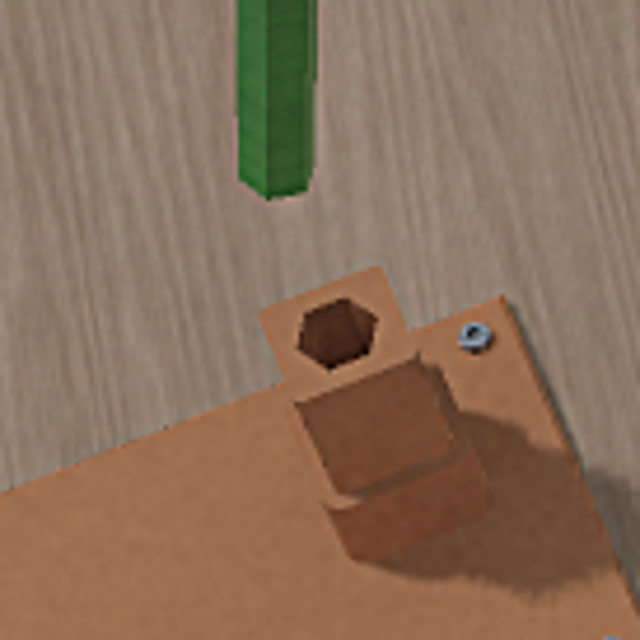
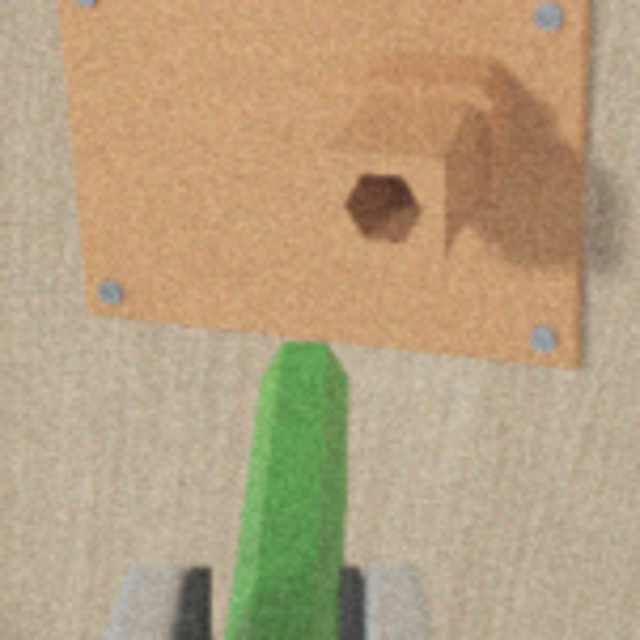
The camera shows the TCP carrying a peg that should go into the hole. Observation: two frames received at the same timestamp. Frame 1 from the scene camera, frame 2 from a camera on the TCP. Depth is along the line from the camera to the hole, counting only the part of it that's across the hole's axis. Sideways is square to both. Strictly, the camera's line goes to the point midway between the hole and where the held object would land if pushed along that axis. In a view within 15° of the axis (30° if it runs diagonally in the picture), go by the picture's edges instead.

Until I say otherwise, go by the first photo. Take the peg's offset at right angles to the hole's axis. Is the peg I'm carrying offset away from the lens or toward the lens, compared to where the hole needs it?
It's offset toward the lens.

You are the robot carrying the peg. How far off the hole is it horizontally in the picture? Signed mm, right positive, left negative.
+1.0 mm

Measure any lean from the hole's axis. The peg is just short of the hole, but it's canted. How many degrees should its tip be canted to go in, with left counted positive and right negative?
-15°

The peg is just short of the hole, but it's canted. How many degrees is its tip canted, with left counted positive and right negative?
+15°
